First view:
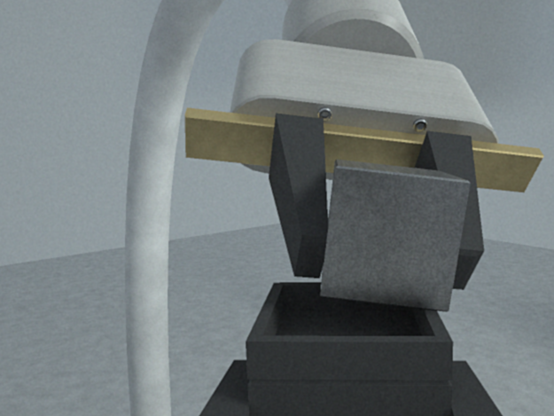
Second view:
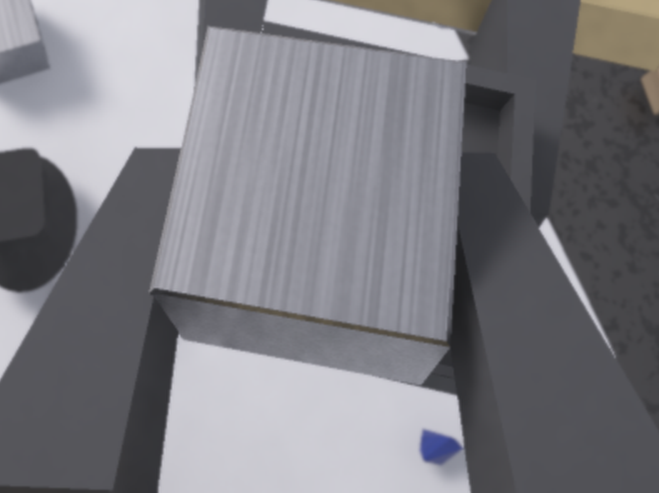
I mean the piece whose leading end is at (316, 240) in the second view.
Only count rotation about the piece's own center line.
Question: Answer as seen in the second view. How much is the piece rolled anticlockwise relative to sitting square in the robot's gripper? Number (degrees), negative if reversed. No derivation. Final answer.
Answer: -8
